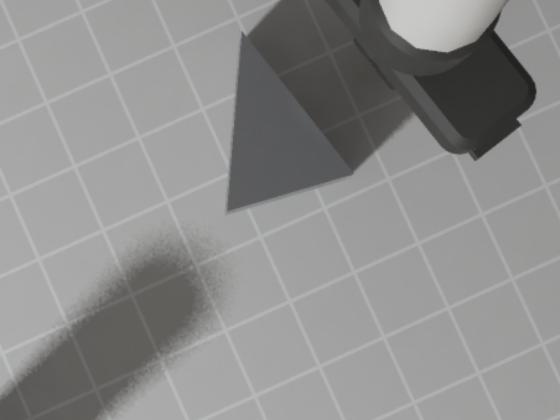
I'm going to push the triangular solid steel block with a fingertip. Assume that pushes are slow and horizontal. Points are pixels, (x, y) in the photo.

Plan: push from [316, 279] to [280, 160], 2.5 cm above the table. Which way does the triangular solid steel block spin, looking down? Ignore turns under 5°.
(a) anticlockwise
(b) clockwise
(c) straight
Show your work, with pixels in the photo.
In the photo, it goes mostly up.
The center of mass is at [271, 142].
The push's line passes through the center of mass.
Pushing up, through the center of mass, slides it with almost no turn.
Answer: c
